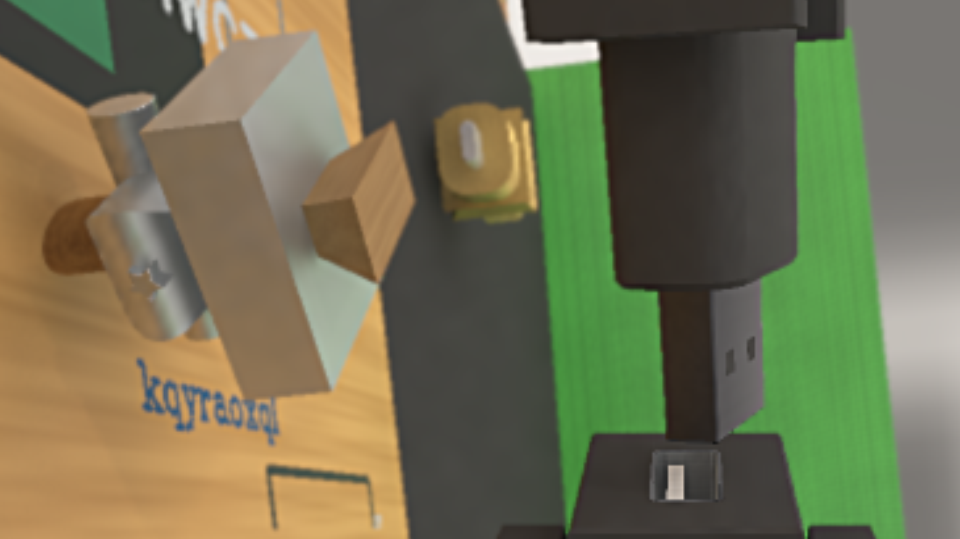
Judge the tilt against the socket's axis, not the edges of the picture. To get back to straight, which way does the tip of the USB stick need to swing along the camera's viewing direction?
Away from the camera

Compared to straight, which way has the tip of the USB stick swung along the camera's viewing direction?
Toward the camera

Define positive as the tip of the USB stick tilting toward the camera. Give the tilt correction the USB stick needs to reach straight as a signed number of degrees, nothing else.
-2

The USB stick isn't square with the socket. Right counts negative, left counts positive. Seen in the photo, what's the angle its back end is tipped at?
3°

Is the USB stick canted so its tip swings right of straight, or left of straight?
Right

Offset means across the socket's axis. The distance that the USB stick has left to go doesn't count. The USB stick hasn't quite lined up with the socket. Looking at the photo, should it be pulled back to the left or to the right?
It should be pulled back to the left.

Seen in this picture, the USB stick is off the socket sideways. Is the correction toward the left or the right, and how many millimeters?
Toward the left, 2.5 mm
